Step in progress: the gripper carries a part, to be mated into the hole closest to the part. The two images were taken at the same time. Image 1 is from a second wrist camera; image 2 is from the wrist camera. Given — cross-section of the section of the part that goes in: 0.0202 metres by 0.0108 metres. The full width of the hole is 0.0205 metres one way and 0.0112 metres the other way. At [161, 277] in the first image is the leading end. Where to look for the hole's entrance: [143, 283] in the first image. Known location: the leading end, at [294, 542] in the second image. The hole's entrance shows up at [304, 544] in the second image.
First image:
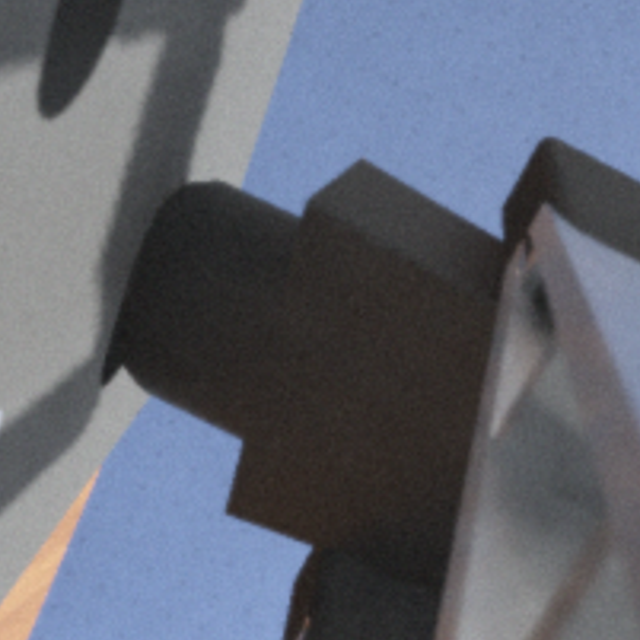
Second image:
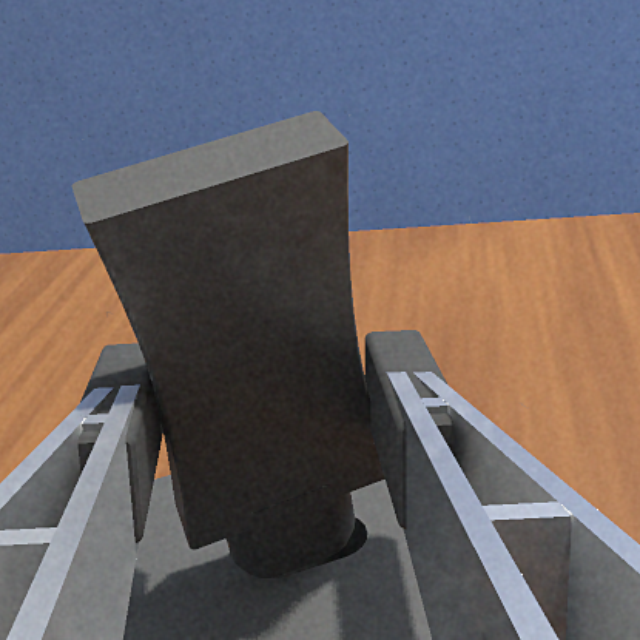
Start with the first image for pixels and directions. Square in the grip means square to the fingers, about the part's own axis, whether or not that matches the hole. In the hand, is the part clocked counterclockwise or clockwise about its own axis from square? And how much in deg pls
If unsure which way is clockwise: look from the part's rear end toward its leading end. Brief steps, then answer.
Across its leading end, its midline runs from [142, 362] to [181, 186]
Square in the fingers, that would run from [127, 371] to [195, 180]
So it's rolled about 16° counterclockwise
Final answer: 16° counterclockwise
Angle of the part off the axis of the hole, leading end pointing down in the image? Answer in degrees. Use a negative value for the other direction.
-2
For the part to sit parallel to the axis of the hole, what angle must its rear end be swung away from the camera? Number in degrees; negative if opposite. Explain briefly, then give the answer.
If it were straight, the part would be seen about 80° from end-on
It's seen about 69° from end-on
Its rear end leans 80 - 69 = 11° closer to the camera, so its leading end points farther from the camera
Final answer: +11
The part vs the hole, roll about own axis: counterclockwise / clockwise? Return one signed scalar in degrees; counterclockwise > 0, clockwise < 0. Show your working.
Across its leading end, its midline runs from [142, 362] to [181, 186]
Matched to the hole, that would run from [143, 362] to [181, 187]
So it's rolled about 0°
Final answer: 0
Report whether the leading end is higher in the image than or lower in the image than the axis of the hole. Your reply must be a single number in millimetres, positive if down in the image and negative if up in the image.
-1.1
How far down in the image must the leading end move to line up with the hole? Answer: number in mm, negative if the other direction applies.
+1.1
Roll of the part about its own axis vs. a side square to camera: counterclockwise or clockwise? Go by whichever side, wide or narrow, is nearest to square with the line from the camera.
Counterclockwise
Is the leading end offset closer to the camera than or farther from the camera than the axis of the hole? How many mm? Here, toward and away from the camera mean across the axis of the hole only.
1.4 mm closer
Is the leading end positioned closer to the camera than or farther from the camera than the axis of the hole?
Closer
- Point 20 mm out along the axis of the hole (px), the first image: [361, 376]
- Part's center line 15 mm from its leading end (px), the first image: [317, 352]
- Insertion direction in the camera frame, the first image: [-0.92, -0.39, 0.01]
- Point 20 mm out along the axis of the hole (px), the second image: [287, 438]
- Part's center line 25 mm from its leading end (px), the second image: [268, 428]
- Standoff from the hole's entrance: 1.4 mm
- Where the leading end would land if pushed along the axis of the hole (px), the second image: [295, 549]
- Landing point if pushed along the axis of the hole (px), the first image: [145, 270]
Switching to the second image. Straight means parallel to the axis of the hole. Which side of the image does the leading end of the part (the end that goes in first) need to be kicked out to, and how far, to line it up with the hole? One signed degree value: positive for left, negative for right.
2°
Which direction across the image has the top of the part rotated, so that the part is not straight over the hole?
Left
